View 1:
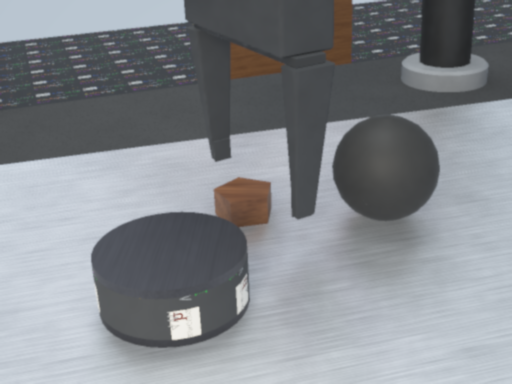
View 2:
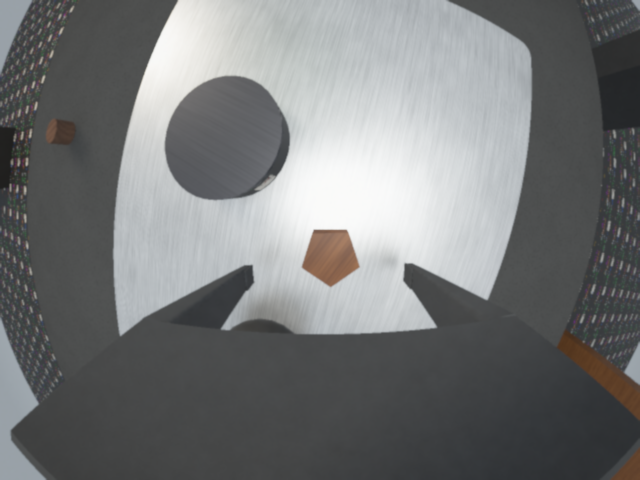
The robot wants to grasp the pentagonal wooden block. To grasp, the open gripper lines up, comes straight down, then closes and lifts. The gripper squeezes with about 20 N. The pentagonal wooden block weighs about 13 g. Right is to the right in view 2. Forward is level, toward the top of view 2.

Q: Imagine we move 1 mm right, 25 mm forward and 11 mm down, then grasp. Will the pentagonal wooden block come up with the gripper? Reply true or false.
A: true

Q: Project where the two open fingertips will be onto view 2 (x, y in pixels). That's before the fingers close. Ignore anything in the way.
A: (256, 235) and (402, 234)
